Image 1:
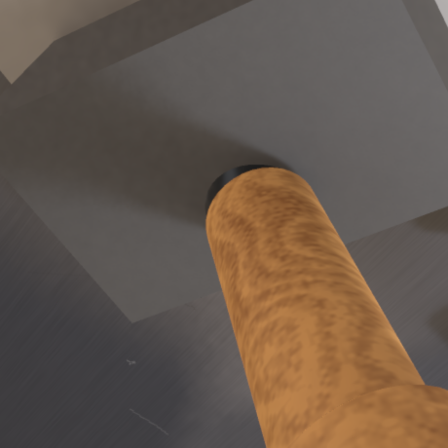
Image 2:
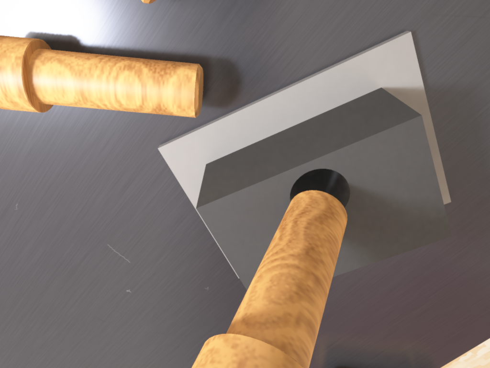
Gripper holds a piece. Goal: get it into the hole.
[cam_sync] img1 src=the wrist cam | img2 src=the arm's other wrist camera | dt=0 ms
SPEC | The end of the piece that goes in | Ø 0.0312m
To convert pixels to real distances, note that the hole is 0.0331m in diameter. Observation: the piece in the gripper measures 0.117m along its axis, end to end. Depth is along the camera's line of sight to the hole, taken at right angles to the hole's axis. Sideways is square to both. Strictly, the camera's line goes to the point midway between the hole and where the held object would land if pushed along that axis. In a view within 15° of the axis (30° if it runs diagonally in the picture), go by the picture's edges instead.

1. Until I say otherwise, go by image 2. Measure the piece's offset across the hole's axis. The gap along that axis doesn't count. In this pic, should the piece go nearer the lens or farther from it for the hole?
Nearer
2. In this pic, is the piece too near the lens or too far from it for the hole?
Too far
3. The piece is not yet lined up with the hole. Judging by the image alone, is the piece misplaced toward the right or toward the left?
Toward the left
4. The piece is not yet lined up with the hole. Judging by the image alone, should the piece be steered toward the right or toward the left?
Toward the right
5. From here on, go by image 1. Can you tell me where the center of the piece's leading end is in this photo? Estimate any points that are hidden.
(261, 214)
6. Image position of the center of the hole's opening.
(261, 210)
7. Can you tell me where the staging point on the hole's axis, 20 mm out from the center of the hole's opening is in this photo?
(248, 257)
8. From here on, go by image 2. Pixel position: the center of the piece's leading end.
(318, 212)
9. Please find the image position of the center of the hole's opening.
(319, 195)
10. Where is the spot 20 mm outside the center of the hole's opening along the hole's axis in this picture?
(327, 215)
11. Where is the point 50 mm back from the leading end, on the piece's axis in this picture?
(292, 281)
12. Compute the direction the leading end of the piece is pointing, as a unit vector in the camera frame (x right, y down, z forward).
[0.37, -0.53, 0.76]
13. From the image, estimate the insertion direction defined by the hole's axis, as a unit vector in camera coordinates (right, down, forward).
[0.00, -0.47, 0.89]
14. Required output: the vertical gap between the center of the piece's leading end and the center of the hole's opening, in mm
9 mm
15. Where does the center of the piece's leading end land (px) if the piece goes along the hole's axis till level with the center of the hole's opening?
(315, 204)
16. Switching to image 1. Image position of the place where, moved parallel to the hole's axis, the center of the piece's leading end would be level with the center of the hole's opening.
(266, 195)
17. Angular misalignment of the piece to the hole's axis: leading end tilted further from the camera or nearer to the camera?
further
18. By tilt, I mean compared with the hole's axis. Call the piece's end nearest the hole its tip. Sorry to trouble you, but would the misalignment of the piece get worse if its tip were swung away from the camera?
Yes
